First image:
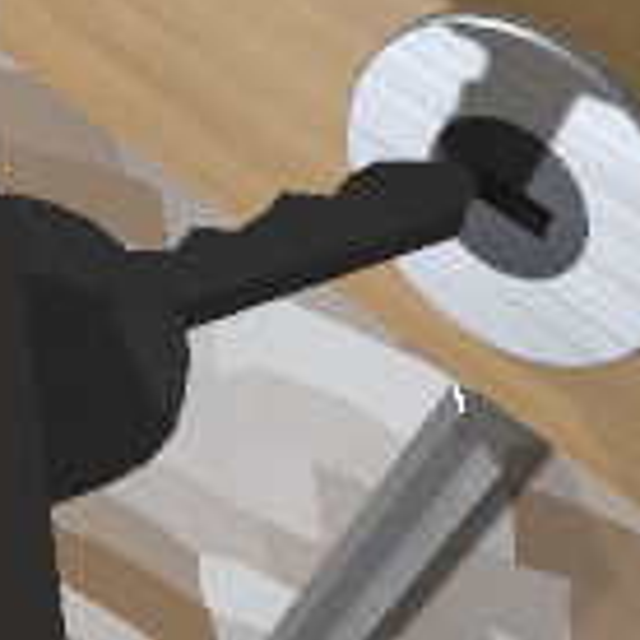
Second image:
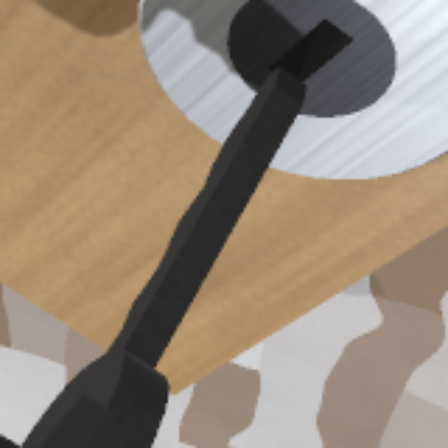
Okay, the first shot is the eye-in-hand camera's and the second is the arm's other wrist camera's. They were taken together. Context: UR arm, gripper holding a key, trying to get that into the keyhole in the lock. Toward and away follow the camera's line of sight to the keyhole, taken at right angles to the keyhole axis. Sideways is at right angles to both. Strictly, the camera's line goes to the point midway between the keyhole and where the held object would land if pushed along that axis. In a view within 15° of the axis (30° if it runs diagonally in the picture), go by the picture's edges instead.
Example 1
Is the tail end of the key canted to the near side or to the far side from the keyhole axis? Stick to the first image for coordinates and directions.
far side

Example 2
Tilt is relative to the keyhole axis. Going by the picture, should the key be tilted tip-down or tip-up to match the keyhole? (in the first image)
tip-up

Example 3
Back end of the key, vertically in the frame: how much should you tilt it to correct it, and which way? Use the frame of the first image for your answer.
17°, down

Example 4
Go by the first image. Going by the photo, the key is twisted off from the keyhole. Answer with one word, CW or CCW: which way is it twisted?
CCW

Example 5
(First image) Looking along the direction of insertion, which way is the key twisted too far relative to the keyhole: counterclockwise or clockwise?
counterclockwise

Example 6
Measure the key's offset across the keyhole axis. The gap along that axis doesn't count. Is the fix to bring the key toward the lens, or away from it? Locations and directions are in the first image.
Toward the lens, 1.4 mm.

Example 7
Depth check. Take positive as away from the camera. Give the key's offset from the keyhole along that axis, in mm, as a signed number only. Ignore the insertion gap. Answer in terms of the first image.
+1.4
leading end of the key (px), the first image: (464, 181)
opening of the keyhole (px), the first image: (505, 198)
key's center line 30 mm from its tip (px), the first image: (102, 302)
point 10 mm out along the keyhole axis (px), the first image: (422, 268)
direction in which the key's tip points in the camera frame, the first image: [0.87, -0.24, 0.44]
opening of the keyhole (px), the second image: (310, 53)
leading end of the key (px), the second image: (287, 80)
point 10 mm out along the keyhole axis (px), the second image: (278, 144)
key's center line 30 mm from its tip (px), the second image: (102, 404)
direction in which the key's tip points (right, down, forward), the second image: [0.49, -0.80, 0.34]
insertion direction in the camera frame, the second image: [0.34, -0.73, 0.59]
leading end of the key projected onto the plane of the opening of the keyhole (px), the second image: (289, 76)
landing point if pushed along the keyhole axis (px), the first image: (468, 178)
